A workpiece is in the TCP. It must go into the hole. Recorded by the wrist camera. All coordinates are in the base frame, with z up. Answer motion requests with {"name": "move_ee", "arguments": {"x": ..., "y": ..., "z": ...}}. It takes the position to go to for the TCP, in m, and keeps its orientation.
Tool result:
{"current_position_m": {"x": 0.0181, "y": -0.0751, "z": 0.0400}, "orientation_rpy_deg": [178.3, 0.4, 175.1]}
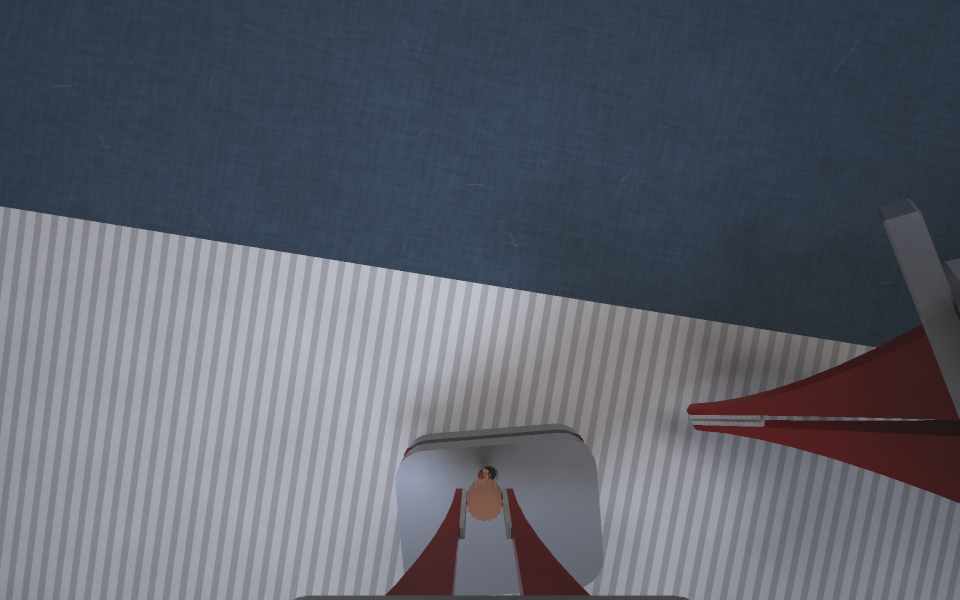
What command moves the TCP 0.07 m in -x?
{"name": "move_ee", "arguments": {"x": -0.0519, "y": -0.0751, "z": 0.0400}}
